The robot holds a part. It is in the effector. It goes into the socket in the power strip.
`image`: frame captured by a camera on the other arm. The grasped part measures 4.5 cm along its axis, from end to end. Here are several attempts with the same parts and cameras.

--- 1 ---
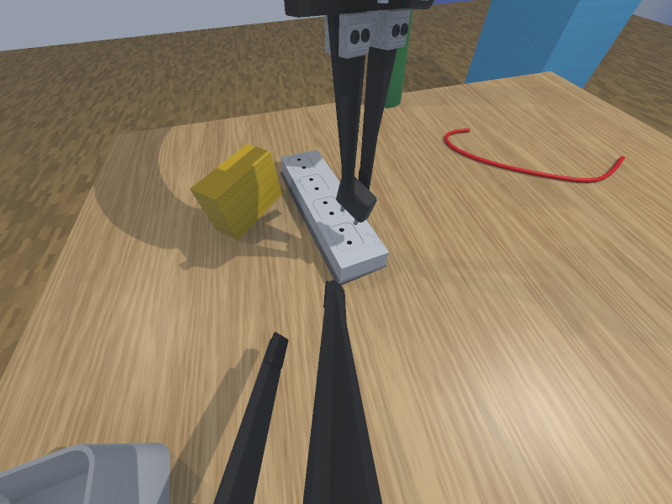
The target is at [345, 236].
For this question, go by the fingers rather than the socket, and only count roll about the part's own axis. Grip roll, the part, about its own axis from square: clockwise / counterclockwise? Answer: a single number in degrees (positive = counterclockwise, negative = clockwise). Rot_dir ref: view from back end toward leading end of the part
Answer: 1
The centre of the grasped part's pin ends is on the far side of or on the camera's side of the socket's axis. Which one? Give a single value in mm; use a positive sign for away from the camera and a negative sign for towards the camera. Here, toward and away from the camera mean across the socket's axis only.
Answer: 5
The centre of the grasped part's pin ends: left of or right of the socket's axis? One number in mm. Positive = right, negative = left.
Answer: 1
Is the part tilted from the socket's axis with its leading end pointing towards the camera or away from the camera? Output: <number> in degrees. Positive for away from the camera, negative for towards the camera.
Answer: 14
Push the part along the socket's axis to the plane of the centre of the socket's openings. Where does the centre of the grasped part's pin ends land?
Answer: [346, 232]

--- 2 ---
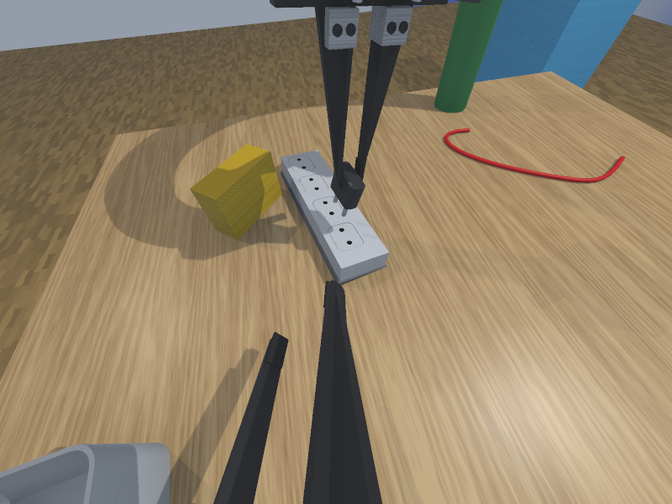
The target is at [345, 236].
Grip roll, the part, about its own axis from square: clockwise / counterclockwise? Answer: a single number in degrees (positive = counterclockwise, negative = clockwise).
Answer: 3
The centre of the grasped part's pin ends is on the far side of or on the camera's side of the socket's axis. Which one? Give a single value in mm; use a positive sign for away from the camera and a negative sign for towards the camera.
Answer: 16
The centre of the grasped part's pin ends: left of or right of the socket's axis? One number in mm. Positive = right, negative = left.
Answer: -9
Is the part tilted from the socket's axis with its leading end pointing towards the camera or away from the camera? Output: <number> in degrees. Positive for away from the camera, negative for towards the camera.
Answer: 3
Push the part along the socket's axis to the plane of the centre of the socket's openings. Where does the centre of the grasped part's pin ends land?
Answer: [337, 224]

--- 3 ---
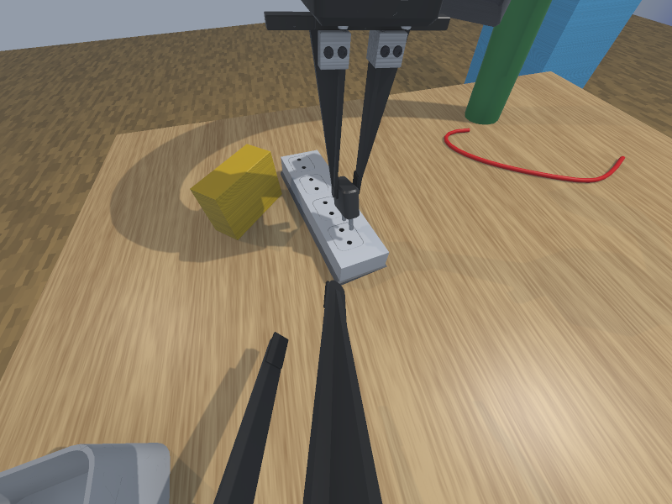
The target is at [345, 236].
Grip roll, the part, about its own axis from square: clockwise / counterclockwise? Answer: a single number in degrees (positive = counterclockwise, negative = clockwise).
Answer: 5
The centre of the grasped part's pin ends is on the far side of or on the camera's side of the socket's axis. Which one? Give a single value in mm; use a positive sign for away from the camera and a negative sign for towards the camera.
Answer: 3
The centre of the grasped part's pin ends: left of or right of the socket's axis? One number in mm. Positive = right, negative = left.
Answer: 1
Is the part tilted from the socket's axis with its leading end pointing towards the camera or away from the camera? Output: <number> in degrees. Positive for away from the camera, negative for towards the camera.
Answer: -12
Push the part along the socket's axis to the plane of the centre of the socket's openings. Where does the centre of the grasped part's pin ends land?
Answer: [346, 234]

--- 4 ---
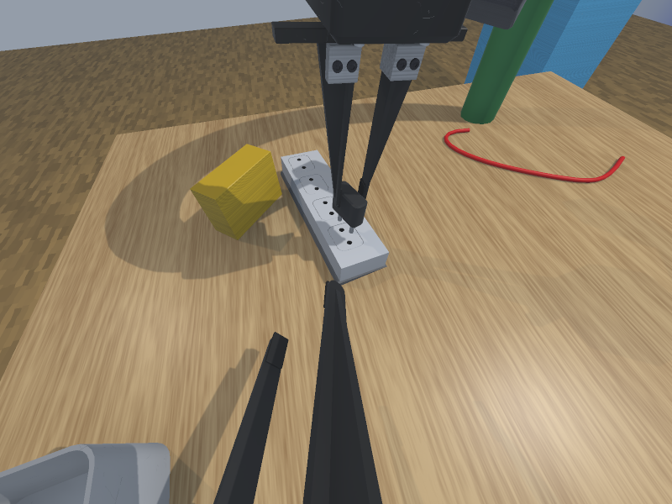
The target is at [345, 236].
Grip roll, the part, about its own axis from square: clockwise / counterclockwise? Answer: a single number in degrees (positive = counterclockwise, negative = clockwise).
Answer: 20
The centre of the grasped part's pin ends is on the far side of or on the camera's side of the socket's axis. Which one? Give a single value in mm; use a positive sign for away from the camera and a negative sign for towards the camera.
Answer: 2
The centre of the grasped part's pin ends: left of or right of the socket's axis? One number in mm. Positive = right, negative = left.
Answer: -1
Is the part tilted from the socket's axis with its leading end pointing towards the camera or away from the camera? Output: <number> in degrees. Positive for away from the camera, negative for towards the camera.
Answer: 3
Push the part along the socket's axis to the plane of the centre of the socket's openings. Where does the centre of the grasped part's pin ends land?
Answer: [344, 234]

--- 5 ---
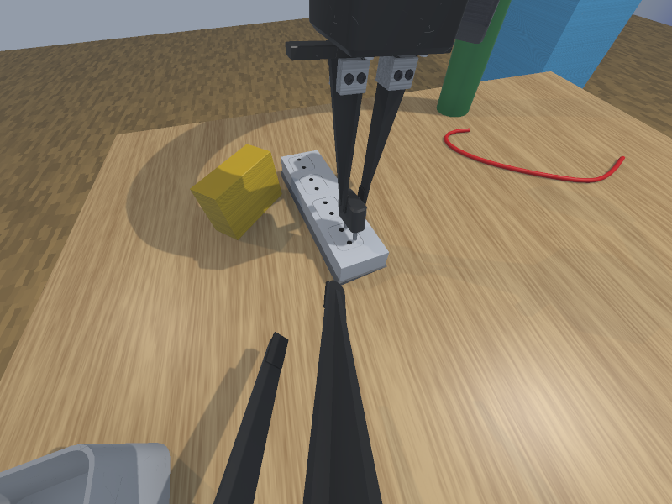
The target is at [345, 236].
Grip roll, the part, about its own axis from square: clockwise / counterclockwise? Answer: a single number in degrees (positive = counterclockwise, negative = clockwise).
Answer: 1
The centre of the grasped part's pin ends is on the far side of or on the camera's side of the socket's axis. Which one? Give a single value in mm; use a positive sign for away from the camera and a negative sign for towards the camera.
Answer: 2
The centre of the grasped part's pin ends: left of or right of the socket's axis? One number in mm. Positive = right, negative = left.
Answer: 5
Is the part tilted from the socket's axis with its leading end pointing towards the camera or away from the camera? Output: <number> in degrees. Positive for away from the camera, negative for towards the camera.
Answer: -2
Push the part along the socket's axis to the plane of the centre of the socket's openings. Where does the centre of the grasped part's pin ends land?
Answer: [350, 235]

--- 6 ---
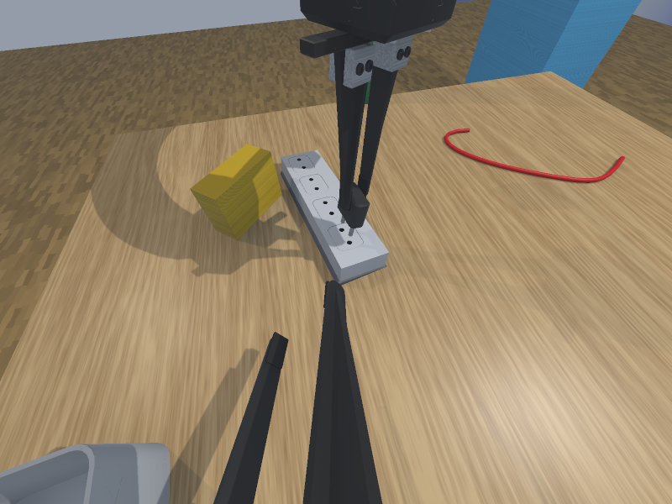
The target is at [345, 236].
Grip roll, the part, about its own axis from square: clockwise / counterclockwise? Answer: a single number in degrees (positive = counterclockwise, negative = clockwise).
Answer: -26
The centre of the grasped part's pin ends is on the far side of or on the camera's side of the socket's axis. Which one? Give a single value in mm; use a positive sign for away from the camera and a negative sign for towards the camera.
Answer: 0
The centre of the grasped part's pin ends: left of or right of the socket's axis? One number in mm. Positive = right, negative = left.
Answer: 0
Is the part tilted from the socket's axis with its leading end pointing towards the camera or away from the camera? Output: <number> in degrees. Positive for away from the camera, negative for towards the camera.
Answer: -4
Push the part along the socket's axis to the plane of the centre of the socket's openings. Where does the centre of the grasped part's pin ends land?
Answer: [345, 236]

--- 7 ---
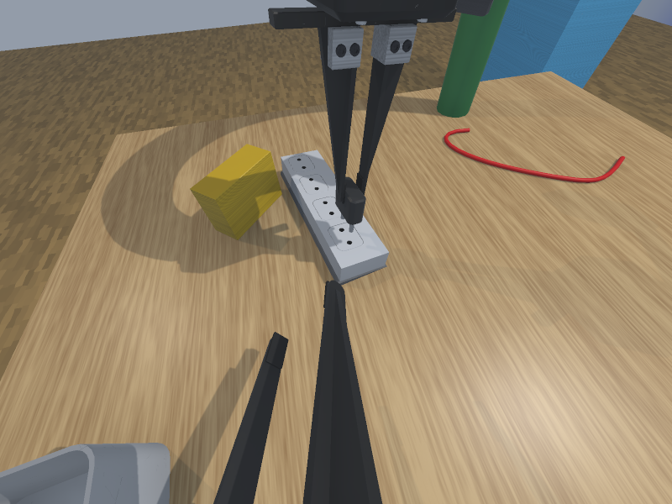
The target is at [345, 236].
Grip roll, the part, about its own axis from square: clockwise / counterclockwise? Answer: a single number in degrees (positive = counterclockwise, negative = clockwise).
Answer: 0
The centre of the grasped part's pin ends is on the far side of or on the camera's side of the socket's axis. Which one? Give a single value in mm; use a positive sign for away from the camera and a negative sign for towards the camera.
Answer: 0
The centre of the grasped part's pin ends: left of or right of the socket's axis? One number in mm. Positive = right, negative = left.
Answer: 0
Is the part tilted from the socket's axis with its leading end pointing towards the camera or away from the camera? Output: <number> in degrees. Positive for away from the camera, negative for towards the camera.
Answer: 0
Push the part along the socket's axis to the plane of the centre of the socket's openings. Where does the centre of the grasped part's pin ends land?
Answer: [345, 236]

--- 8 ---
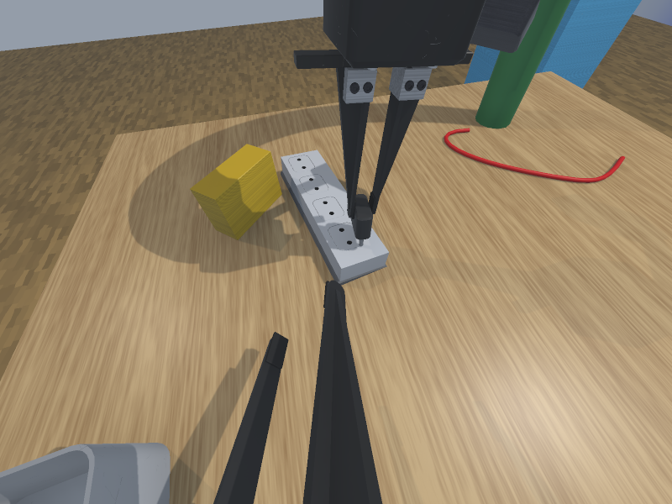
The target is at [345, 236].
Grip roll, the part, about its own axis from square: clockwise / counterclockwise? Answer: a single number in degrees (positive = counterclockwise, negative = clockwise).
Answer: -7
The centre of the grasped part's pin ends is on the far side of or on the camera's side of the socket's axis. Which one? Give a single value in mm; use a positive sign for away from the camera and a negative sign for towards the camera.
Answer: 0
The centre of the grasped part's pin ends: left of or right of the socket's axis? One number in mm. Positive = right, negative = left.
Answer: 14
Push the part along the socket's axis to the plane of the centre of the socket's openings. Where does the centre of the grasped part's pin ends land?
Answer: [359, 238]
